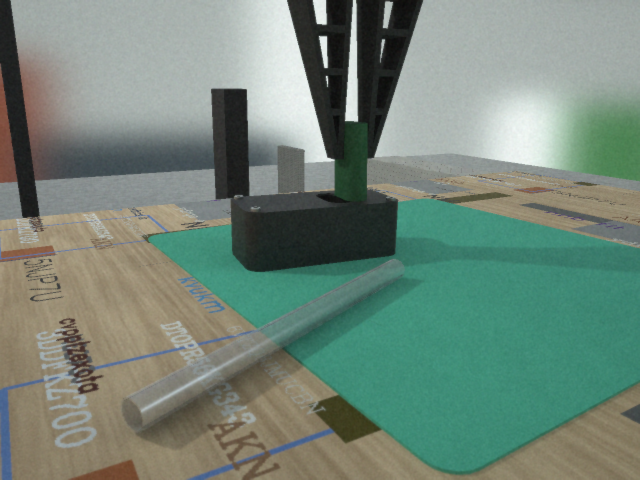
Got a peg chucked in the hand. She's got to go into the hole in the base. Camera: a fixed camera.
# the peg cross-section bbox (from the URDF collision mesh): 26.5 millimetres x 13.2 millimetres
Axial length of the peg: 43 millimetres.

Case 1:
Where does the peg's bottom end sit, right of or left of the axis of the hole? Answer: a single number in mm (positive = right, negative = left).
10

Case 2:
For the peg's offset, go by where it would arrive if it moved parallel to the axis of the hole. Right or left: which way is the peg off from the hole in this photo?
It's off to the right.

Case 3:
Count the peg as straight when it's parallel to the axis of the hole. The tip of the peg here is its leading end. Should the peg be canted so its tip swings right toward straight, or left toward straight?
Left

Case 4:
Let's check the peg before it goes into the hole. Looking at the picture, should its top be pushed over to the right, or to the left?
Right

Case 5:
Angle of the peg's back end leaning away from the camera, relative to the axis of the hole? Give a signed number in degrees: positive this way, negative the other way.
-1

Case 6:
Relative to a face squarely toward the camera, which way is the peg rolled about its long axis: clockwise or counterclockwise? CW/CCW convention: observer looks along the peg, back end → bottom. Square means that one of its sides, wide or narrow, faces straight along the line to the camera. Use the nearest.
counterclockwise

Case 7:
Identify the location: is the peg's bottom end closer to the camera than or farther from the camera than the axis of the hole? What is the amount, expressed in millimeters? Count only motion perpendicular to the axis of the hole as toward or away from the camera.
Hard to tell from this view: probably between 4 mm closer and 9 mm farther. I'd look again from closer, or from another side.

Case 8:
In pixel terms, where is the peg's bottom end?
(350, 196)

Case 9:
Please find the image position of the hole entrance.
(334, 197)

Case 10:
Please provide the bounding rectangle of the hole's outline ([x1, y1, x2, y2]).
[317, 193, 351, 202]

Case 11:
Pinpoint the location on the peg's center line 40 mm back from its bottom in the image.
(350, 127)

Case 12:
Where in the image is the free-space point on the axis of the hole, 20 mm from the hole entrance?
(334, 163)

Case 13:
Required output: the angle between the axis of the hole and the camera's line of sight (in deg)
79°

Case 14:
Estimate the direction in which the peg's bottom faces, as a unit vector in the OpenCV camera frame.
[0.02, 0.96, 0.28]

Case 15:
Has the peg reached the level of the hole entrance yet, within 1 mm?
yes

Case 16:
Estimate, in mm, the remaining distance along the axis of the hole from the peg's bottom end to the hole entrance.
0 mm

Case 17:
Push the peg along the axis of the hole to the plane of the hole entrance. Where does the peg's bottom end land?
(350, 197)

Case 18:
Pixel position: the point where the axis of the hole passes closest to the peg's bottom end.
(334, 197)

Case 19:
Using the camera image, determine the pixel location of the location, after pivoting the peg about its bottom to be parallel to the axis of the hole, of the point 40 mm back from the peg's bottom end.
(352, 127)

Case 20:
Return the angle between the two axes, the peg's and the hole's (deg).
2°
